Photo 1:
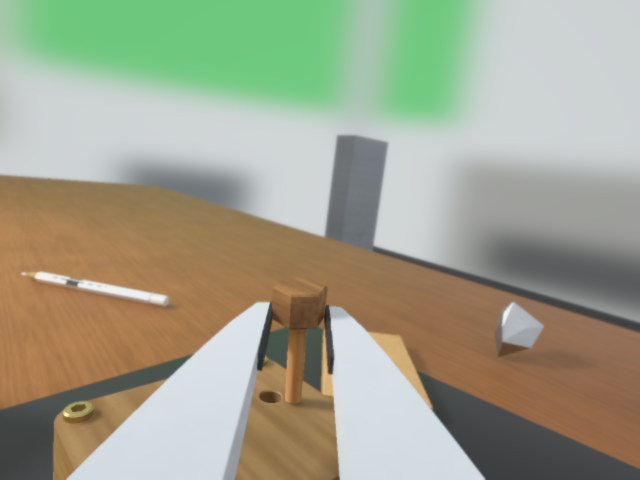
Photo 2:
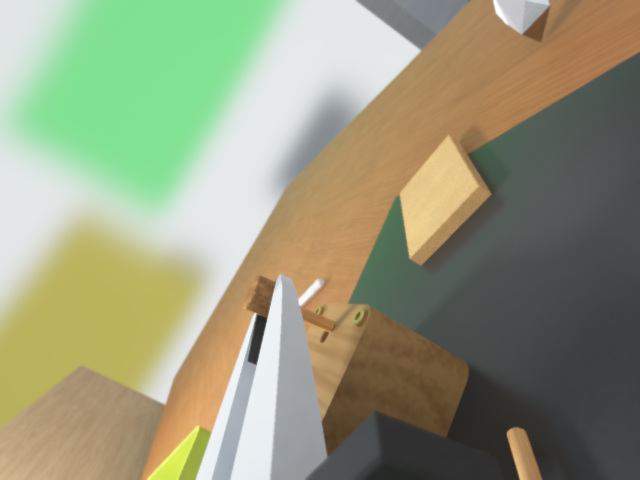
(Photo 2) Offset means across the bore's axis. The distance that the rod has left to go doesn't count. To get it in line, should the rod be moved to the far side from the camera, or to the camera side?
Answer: To the far side from the camera, 5.5 mm.
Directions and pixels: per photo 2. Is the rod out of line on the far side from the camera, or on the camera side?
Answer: On the camera side, 5.5 mm.
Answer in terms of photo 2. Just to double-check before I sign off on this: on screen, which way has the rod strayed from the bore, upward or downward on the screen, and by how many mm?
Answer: Upward, 4.4 mm
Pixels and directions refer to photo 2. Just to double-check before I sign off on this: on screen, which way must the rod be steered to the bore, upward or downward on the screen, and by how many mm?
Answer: Downward, 4.4 mm
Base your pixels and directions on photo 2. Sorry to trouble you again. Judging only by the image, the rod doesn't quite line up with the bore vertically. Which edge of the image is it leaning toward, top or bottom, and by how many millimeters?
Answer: Top, 4.4 mm
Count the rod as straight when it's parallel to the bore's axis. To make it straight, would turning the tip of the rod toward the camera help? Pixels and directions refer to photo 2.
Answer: Yes
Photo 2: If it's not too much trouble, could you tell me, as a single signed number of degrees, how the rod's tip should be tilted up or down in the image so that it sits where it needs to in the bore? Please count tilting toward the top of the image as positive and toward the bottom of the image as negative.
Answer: -5°
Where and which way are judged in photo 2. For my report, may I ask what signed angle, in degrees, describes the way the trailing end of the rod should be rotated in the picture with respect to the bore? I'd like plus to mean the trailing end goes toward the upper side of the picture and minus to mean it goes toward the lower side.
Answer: +5°
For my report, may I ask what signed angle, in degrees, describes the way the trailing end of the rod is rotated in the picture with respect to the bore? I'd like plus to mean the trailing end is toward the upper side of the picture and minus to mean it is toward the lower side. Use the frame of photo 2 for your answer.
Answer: -5°
